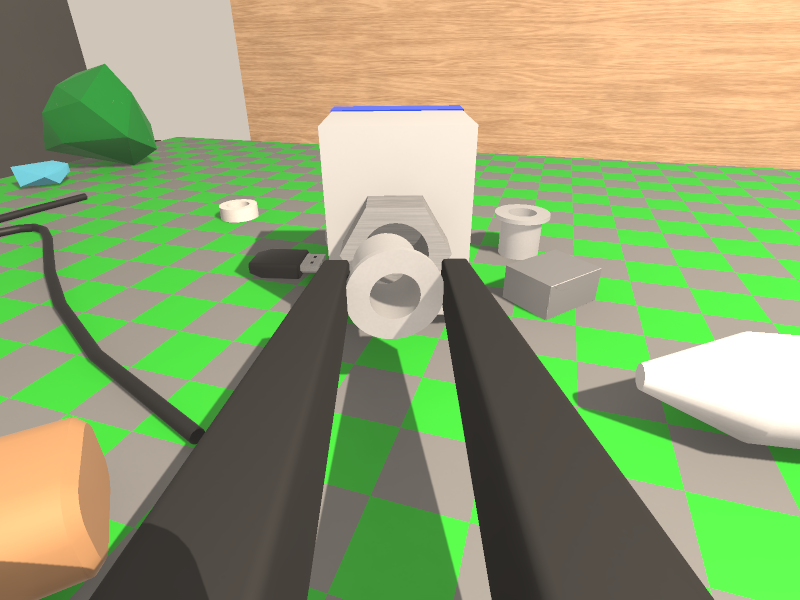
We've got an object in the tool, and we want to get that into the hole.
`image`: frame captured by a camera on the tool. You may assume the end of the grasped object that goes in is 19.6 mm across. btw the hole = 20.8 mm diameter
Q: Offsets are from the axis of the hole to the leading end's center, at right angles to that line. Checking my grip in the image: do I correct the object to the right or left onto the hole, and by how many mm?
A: Right, 3 mm

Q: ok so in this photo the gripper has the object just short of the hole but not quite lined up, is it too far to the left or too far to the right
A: too far to the left

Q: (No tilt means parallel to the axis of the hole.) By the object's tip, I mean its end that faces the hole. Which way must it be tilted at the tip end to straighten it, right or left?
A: right
